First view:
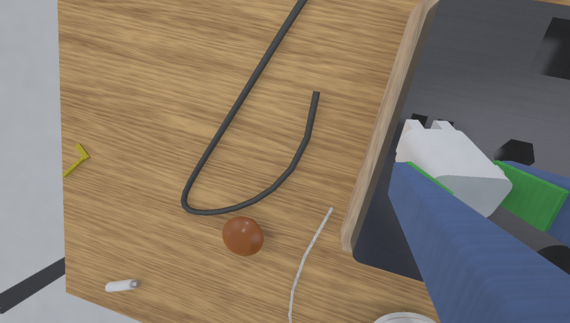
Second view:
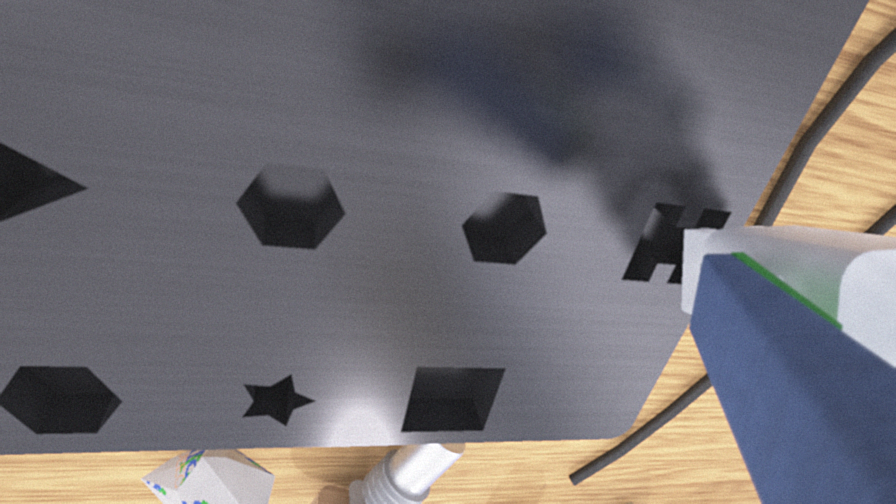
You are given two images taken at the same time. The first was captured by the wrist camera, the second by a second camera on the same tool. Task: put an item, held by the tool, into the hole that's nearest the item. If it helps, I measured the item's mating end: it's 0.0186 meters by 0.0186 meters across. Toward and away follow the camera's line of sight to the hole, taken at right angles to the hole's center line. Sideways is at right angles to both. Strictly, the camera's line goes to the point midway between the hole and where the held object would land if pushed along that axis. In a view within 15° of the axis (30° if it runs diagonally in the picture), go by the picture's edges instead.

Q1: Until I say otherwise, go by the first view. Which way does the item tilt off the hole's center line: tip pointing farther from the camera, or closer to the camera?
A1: closer
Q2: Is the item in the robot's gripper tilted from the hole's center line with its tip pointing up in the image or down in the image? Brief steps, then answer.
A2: Tip at (419, 135)
30 mm back along its center line: (444, 173)
If it were straight, that would be at (450, 145)
The difference has a component of 29.9 px down in the image
At about 2.63 px/mm, that's 29.9 / 2.63 = 11.4 mm
Its rear end leans asin(11.4 / 30) = 22° that way, so its tip points up in the image
So: up
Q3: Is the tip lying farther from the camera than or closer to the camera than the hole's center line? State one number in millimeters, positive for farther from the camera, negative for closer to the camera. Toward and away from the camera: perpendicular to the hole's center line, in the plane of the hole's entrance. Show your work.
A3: The first view: tip at (419, 135), hole at (425, 137)
The second view: tip at (718, 267), hole at (675, 246)
Let g be the gap along the axis, d the offset away from the first view's camera, and s the offset downward in the first view
s ≈ 0.3 mm
In the first view it looks -2.8 mm out along the axis: 0.39 g + 0.92 d = -2.8
In the second view it looks 9.8 mm out along the axis: 0.73 g - 0.62 d - 0.29 s = 9.8
Solving: g = 8.1 mm, d = -6.5 mm
So: -6.5
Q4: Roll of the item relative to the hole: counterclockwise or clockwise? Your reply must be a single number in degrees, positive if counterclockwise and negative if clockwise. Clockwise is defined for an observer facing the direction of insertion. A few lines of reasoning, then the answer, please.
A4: Across its tip, its midline runs from (401, 135) to (438, 136)
Matched to the hole, that would run from (402, 132) to (436, 139)
So it's rolled about 10° counterclockwise
So: 10
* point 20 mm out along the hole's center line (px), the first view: (444, 142)
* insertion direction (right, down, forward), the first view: [0.17, -0.23, 0.96]
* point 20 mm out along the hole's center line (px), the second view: (729, 295)
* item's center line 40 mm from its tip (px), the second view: (886, 311)
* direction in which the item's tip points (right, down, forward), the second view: [-0.16, -0.14, 0.98]
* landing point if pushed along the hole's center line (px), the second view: (697, 249)
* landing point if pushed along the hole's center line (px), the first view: (413, 134)
